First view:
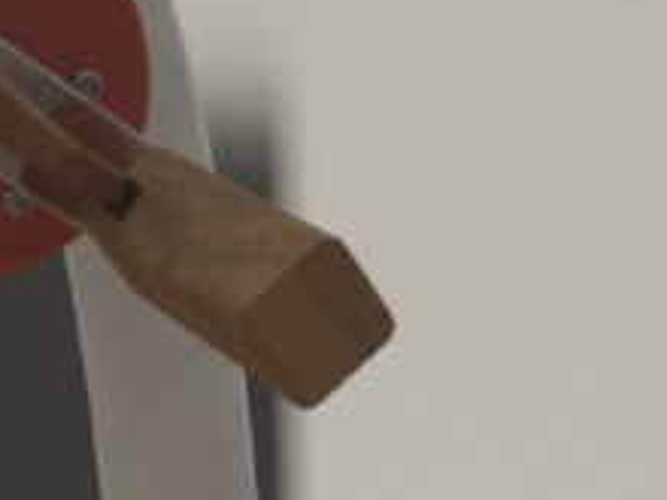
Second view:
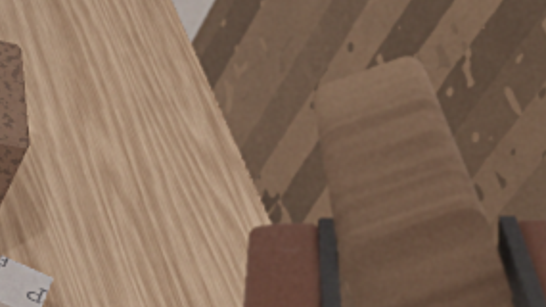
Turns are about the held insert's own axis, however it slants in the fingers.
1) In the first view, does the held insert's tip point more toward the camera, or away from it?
Toward

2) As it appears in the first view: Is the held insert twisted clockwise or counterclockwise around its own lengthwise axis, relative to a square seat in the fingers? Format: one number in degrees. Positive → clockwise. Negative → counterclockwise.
19

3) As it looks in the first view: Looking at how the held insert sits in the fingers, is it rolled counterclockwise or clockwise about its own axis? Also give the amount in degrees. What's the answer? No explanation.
19 degrees clockwise

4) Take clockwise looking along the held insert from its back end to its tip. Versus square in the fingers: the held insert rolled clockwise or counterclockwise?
Counterclockwise

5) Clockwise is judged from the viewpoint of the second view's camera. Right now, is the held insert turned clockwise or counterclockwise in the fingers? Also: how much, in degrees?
19 degrees counterclockwise
